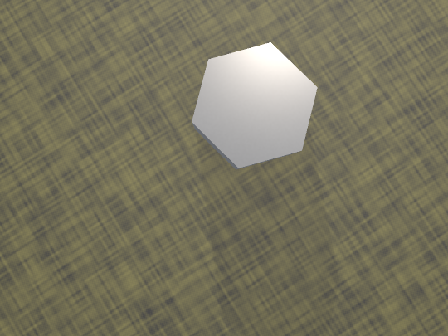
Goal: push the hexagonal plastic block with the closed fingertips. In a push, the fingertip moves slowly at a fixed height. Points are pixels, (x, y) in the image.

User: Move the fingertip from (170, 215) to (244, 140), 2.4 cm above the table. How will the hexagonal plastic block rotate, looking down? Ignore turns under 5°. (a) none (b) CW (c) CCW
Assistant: c
